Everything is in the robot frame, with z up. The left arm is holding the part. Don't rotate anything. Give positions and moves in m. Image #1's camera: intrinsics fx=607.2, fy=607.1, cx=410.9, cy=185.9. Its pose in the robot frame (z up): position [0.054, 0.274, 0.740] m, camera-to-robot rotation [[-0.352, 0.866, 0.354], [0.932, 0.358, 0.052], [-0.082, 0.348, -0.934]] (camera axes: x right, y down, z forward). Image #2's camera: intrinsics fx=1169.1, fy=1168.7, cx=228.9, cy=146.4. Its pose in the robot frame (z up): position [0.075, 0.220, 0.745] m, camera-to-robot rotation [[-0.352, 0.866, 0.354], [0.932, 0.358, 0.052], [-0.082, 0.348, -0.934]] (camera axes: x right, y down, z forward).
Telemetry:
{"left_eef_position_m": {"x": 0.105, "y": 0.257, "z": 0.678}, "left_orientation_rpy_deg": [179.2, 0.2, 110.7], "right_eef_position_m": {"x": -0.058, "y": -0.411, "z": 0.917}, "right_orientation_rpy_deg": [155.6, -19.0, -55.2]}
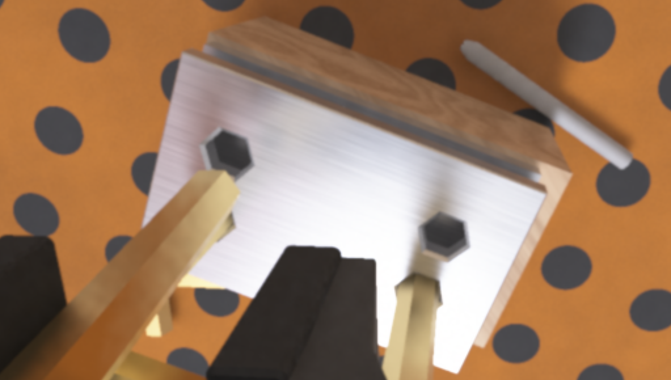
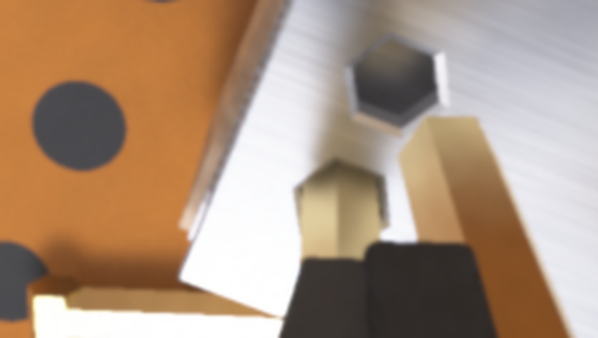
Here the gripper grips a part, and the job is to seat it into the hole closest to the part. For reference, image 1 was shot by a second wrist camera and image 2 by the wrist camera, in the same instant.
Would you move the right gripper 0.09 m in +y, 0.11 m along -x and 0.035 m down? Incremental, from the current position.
{"x": -0.110, "y": 0.090, "z": -0.035}
